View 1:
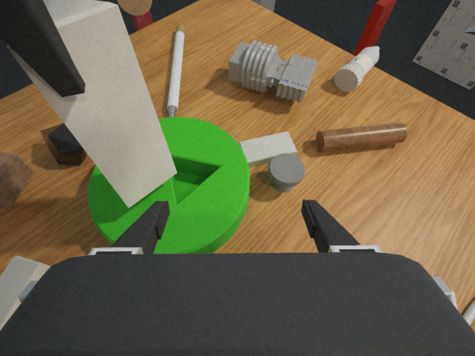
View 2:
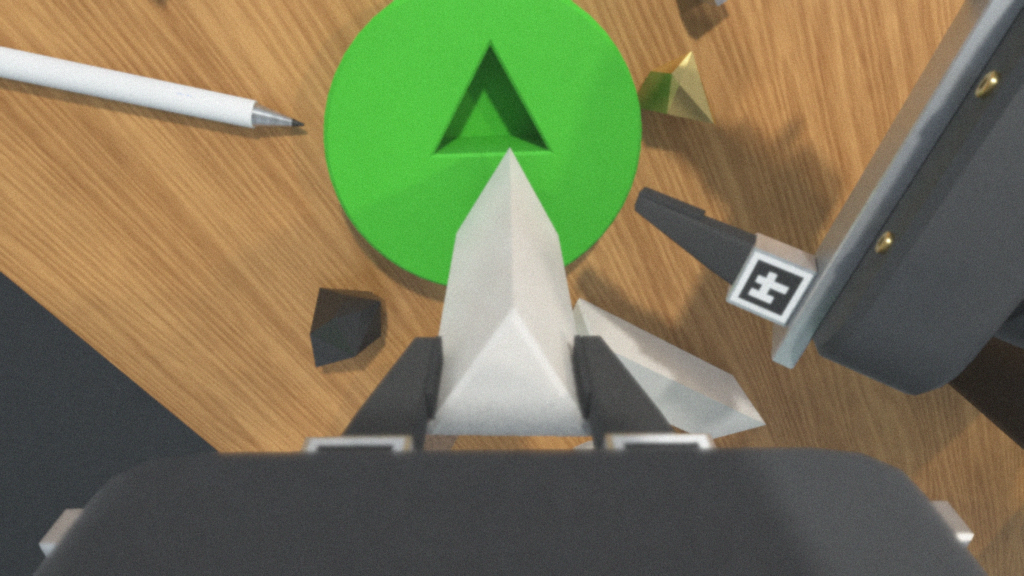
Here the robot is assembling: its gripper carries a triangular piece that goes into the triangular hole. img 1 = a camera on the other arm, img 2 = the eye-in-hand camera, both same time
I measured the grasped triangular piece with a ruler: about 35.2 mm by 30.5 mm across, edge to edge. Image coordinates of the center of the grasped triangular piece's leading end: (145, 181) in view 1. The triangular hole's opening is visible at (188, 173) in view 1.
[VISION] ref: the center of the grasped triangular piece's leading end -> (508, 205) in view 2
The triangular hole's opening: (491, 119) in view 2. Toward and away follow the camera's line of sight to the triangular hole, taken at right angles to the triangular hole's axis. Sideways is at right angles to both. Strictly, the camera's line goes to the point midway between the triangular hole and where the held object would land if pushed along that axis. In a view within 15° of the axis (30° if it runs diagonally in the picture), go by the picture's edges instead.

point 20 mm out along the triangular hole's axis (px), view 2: (495, 136)

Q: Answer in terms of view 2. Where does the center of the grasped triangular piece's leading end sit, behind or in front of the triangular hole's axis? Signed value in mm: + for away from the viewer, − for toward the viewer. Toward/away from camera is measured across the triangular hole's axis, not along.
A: 27

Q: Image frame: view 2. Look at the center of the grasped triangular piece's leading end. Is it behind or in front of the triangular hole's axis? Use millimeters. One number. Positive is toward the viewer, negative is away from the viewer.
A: -27
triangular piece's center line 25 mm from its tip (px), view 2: (508, 236)
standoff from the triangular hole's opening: 11 mm
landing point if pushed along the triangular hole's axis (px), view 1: (150, 188)

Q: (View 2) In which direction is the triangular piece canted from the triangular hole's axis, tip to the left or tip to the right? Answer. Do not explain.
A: right
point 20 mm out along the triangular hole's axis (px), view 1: (182, 157)
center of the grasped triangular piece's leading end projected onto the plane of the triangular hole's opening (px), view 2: (505, 193)

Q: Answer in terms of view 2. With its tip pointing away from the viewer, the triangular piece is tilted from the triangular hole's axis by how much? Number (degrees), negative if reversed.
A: 1

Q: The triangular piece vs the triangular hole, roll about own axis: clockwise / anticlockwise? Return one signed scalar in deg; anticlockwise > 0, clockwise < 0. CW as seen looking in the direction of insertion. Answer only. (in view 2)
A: -2

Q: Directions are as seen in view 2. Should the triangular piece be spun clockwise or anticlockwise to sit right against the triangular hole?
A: anticlockwise
